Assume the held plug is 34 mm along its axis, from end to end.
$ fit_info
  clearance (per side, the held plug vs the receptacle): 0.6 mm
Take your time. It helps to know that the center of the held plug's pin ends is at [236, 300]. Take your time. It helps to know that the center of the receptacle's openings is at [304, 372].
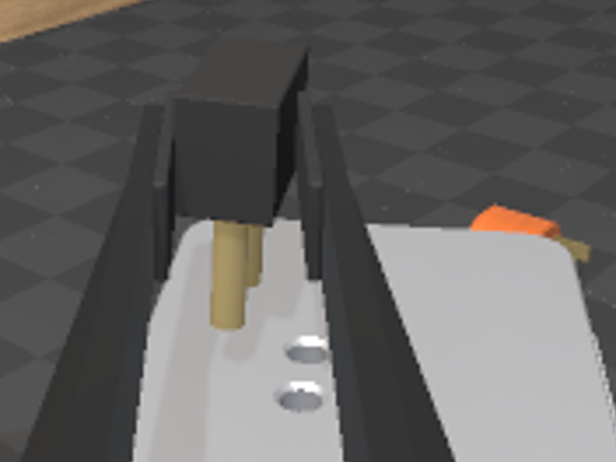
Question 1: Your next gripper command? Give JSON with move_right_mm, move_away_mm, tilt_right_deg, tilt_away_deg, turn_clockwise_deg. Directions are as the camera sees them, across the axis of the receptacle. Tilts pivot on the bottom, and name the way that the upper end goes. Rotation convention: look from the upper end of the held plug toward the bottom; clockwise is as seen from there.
{"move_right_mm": 9.6, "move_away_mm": -0.1, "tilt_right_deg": -2, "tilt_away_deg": 0, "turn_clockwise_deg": -4}
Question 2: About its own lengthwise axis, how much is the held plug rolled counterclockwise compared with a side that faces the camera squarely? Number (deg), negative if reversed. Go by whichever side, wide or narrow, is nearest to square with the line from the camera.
-10
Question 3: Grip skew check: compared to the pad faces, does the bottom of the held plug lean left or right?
left
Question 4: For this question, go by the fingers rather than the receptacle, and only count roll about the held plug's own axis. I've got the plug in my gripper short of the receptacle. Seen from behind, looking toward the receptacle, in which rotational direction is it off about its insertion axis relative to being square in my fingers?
Clockwise
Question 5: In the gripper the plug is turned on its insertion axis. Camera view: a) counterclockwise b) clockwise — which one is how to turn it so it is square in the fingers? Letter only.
a
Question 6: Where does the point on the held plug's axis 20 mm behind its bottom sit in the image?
[241, 167]
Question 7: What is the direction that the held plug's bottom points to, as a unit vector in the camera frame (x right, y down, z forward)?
[-0.04, 0.95, 0.32]
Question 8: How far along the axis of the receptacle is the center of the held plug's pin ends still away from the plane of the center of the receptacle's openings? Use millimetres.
11.3 mm
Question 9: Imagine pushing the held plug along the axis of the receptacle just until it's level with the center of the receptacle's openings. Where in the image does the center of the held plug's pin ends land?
[236, 371]
